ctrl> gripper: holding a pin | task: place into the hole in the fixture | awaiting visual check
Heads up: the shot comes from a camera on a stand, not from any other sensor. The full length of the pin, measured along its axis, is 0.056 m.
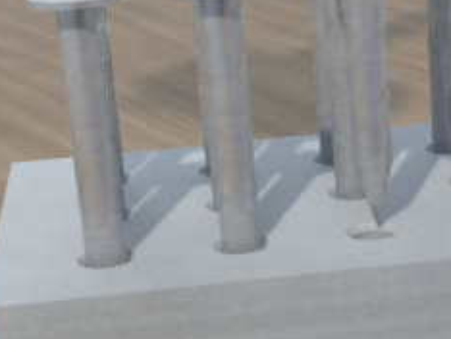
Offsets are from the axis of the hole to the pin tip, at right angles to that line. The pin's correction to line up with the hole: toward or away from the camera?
Toward
